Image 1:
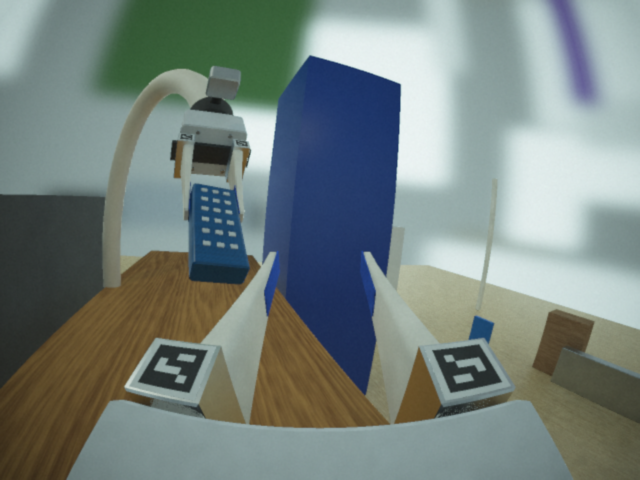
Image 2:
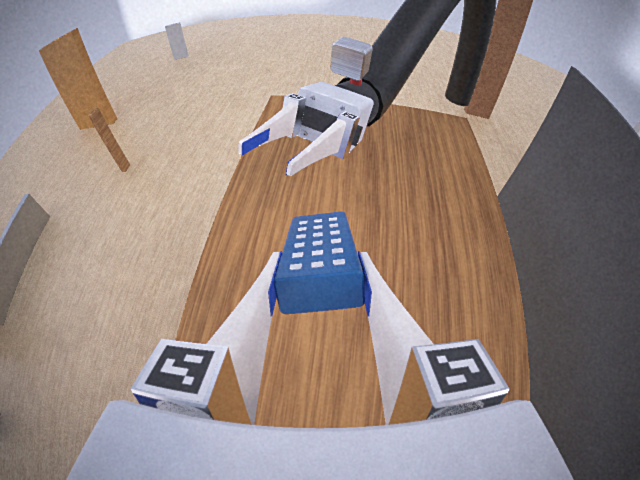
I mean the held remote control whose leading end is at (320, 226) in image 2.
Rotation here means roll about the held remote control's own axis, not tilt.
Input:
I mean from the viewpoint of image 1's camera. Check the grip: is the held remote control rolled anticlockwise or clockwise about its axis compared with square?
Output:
clockwise
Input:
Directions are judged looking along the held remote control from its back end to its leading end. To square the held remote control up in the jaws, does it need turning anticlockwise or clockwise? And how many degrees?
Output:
7° clockwise
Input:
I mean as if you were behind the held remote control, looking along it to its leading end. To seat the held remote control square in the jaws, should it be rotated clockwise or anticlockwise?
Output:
clockwise
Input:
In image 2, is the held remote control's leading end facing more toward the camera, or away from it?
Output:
away
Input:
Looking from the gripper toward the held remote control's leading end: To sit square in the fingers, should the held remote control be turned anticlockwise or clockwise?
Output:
clockwise
